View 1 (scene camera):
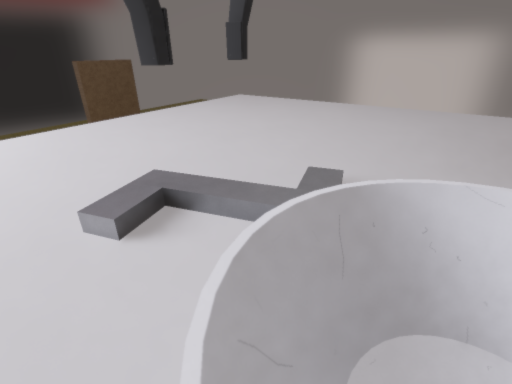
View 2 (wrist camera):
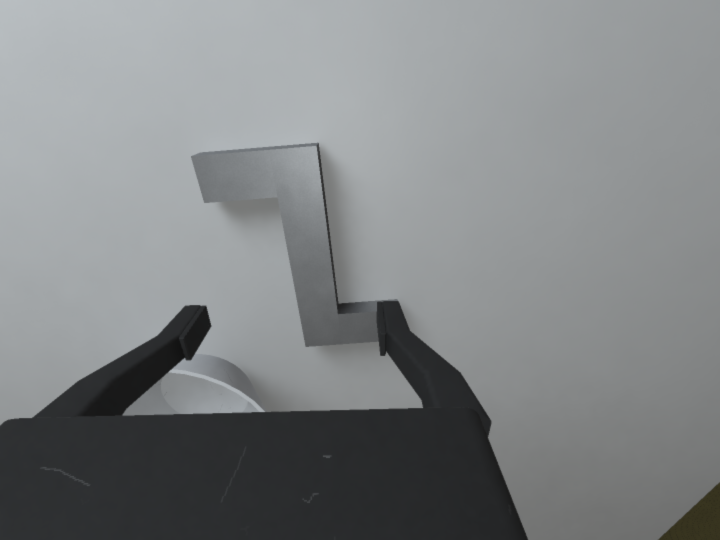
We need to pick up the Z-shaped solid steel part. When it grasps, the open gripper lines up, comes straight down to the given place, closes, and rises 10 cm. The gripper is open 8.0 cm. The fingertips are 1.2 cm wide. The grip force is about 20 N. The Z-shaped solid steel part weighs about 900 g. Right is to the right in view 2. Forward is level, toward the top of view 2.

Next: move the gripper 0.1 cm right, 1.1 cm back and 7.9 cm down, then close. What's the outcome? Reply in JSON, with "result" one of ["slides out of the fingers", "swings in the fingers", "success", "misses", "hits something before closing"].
{"result": "misses"}
